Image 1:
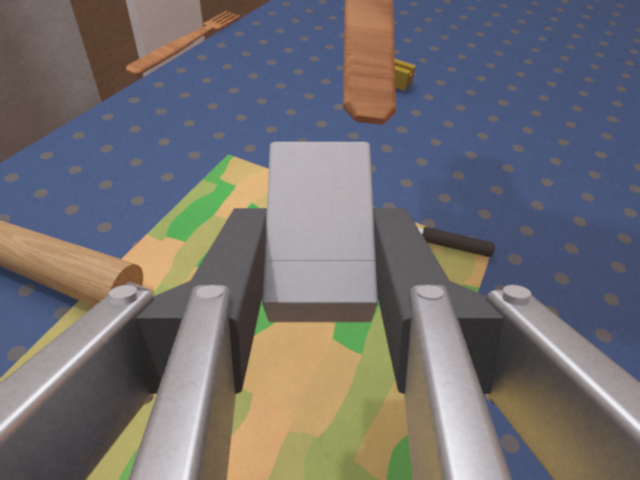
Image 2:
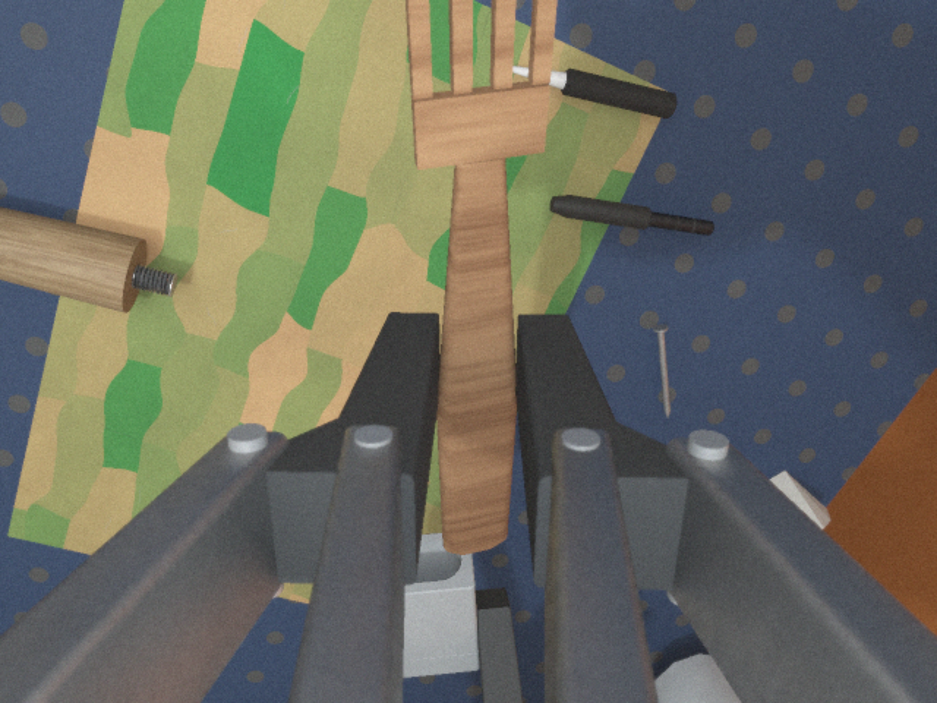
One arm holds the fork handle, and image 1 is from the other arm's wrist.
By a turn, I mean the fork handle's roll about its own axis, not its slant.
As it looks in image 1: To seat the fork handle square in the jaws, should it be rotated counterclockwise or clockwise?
counterclockwise
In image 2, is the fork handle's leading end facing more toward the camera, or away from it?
away
